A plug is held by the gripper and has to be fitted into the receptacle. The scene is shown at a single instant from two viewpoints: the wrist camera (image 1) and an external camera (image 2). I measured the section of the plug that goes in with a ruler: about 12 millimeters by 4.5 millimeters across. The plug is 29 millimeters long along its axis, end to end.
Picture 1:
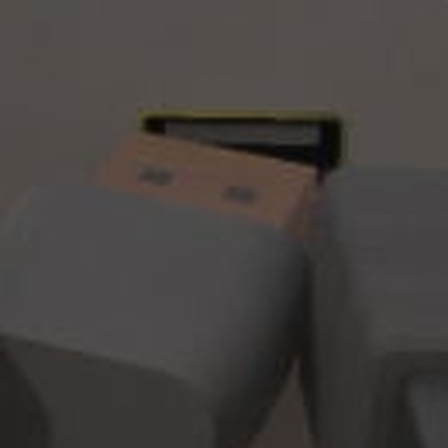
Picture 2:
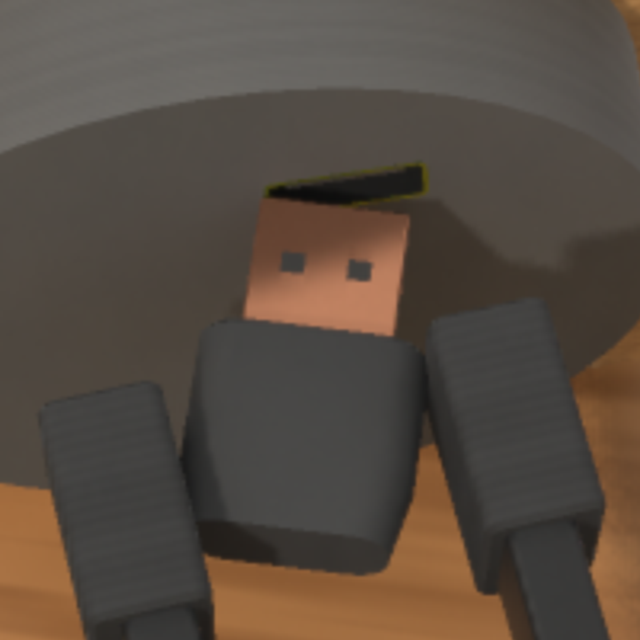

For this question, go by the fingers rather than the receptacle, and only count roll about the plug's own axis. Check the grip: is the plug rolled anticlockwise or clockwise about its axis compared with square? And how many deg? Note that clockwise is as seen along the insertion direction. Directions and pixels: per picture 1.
Clockwise, 0.2 degrees

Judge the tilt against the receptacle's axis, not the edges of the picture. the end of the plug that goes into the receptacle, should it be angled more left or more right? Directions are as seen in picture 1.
left

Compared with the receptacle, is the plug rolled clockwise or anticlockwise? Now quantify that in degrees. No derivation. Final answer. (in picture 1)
Clockwise, 4.0 degrees

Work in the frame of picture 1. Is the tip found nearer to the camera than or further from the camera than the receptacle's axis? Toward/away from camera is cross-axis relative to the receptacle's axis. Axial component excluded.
Further

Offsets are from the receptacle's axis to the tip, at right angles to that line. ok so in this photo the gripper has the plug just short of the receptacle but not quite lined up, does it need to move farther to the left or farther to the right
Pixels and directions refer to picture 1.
farther to the right

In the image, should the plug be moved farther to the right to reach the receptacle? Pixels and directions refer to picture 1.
Yes
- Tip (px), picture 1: (220, 178)
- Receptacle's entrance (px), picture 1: (241, 152)
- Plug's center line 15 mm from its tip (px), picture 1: (148, 290)
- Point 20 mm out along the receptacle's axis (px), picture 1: (241, 313)
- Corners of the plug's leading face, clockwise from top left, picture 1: (131, 127), (318, 166), (310, 230), (126, 190)
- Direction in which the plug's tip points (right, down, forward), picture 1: [0.36, -0.41, 0.84]
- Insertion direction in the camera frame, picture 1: [0.10, -0.44, 0.89]
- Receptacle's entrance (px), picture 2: (346, 189)
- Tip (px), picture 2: (335, 216)
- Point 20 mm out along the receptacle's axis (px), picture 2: (383, 413)
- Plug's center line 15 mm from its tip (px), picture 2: (310, 384)
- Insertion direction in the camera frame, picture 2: [-0.16, -0.90, 0.40]
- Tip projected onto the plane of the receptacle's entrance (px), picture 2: (332, 198)
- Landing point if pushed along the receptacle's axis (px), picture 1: (220, 166)
